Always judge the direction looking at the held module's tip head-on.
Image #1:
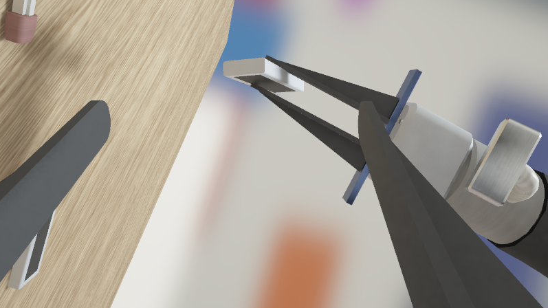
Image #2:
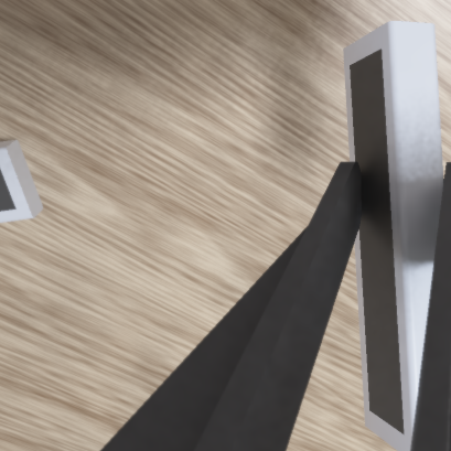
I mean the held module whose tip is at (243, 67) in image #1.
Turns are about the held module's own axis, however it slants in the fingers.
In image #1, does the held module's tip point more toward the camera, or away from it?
toward

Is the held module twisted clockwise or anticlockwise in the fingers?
anticlockwise

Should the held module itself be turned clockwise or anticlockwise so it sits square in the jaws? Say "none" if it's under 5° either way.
clockwise
